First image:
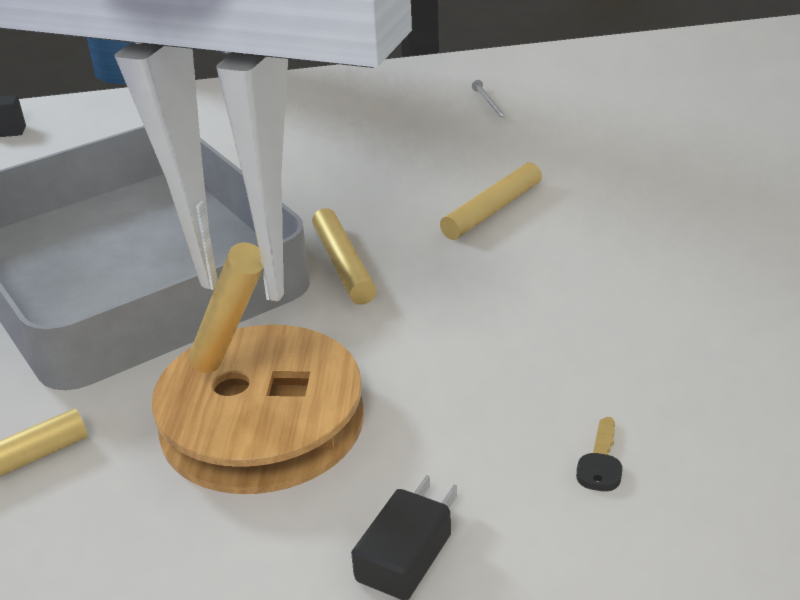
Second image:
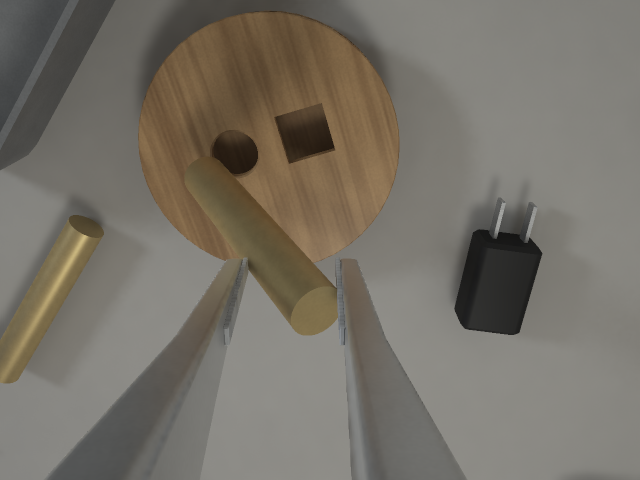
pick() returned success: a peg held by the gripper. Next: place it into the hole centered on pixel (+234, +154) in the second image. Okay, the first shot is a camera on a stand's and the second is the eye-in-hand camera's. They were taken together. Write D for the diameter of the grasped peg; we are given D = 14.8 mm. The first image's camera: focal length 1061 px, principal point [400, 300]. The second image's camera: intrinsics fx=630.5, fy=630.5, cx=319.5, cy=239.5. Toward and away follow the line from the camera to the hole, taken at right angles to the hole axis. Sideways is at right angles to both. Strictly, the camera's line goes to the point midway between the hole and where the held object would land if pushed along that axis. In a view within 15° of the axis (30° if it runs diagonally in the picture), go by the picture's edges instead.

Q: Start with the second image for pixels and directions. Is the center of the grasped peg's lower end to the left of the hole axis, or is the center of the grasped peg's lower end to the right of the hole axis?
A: Left
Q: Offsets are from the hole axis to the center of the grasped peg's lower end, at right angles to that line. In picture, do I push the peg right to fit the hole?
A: Yes
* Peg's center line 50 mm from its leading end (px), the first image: [229, 300]
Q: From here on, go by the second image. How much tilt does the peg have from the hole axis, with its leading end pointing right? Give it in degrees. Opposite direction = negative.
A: -30
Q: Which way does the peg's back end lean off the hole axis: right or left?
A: Right
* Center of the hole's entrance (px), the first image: [231, 383]
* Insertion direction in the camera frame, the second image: [0.00, -0.36, 0.93]
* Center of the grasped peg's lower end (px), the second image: [205, 176]
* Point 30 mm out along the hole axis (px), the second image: [222, 176]
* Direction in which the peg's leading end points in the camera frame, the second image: [-0.47, -0.48, 0.74]
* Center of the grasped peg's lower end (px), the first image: [205, 358]
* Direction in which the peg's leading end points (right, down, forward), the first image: [-0.34, 0.52, 0.78]
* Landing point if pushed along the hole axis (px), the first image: [210, 385]
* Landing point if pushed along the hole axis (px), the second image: [212, 165]
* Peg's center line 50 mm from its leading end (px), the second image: [264, 248]
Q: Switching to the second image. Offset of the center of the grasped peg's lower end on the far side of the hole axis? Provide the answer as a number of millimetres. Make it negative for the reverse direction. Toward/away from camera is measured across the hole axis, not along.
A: 8.0
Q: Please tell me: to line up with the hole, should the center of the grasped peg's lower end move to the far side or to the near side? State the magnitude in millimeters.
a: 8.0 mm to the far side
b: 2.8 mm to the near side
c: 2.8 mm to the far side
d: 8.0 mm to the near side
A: d
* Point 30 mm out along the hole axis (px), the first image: [221, 330]
